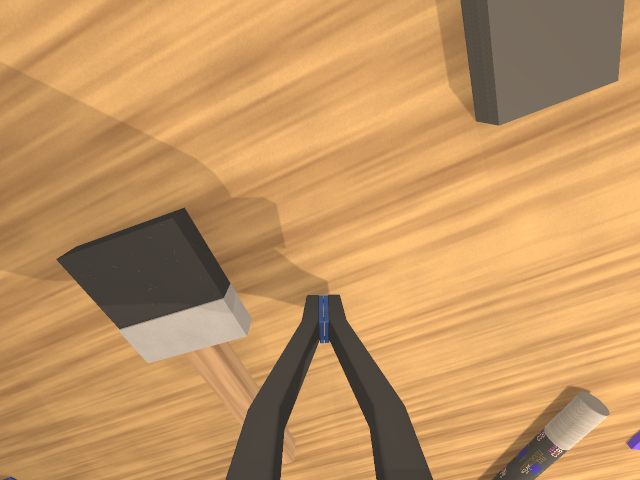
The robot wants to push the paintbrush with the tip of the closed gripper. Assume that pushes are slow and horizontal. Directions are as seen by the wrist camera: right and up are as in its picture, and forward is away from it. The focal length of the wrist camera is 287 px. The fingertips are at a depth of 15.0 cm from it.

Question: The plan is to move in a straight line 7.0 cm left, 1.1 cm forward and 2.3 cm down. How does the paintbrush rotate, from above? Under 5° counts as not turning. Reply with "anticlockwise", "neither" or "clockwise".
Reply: neither

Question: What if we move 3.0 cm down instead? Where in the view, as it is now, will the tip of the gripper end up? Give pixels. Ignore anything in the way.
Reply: [323, 362]
